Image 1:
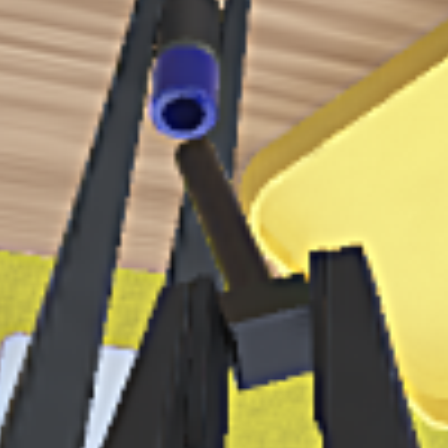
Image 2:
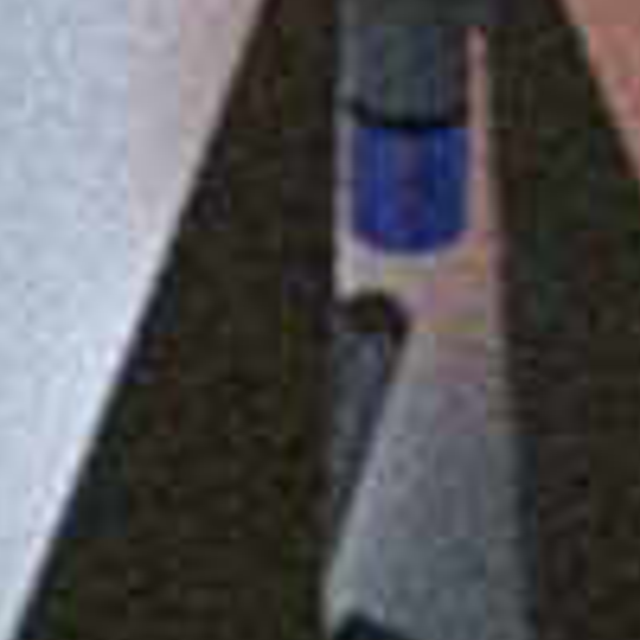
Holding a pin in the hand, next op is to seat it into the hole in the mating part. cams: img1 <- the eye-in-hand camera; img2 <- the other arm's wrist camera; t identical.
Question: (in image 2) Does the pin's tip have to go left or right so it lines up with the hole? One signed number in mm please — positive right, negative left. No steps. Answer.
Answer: 1.6

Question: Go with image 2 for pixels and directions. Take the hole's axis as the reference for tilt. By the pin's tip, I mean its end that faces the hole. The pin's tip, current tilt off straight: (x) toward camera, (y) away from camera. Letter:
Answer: x

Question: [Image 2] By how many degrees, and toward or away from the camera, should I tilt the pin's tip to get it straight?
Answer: 7.1 degrees, away from the camera.

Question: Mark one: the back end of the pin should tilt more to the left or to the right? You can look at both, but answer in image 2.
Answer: right

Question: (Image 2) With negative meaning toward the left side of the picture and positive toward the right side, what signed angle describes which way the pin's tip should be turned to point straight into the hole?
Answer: -14.4°

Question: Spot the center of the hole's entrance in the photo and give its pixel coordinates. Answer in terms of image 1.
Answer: (183, 114)

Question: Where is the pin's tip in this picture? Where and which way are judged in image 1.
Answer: (193, 151)

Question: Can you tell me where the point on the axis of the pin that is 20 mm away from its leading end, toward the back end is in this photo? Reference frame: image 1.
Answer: (237, 253)

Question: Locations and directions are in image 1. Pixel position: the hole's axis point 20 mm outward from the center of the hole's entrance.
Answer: (175, 226)

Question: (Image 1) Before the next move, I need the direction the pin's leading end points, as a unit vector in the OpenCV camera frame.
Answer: [-0.27, -0.60, 0.75]

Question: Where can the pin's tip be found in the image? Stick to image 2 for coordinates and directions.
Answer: (379, 306)

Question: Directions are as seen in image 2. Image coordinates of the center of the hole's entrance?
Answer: (406, 226)

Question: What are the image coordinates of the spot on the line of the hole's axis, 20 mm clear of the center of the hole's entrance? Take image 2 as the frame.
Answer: (401, 502)

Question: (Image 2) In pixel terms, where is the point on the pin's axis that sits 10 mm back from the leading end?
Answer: (338, 429)

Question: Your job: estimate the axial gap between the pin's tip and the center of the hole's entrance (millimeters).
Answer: 4.9

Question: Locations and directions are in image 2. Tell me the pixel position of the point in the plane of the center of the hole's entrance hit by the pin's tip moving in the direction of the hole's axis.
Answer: (380, 237)

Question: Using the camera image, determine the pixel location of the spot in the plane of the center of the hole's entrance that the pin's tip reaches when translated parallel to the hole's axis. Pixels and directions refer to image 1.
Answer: (194, 126)

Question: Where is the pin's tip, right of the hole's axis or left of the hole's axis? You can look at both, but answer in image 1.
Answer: right

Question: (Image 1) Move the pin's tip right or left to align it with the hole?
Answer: left
